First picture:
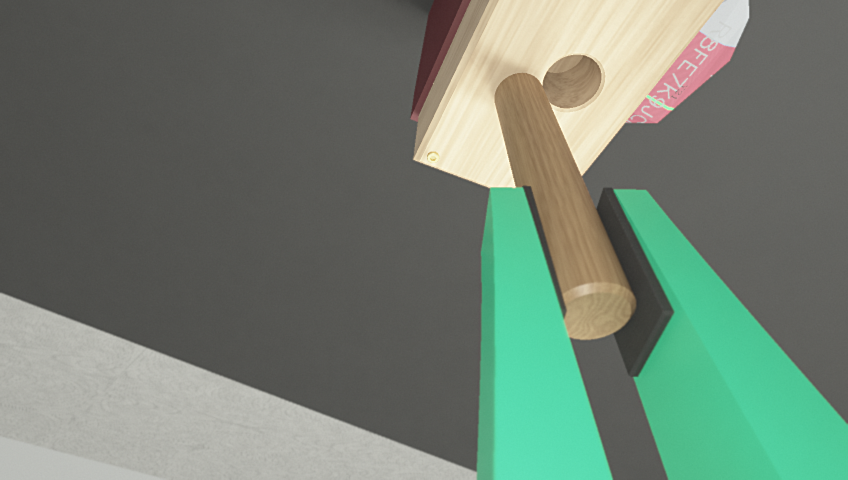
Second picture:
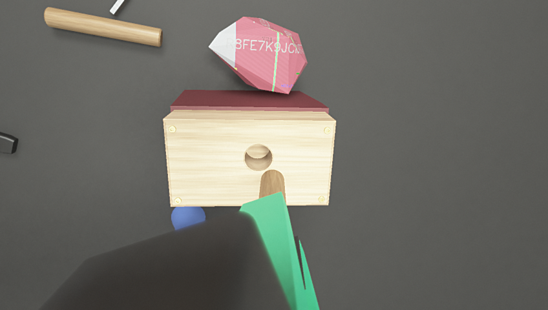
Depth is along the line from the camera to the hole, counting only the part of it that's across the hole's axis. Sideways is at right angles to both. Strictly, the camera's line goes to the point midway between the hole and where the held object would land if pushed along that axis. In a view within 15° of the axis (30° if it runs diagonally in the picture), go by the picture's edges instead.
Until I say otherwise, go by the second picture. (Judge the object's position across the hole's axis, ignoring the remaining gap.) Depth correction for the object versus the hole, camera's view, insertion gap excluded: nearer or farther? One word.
nearer
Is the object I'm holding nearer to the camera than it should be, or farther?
It's farther than it should be.
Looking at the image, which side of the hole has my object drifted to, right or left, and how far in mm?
Right, 6.8 mm
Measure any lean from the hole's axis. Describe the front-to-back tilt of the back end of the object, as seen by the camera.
Leaning toward the camera
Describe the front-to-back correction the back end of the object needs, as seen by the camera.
Leaning away from the camera
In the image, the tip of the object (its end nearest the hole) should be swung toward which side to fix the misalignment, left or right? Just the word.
left
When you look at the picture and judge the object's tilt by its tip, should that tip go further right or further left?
The tip should go further left.
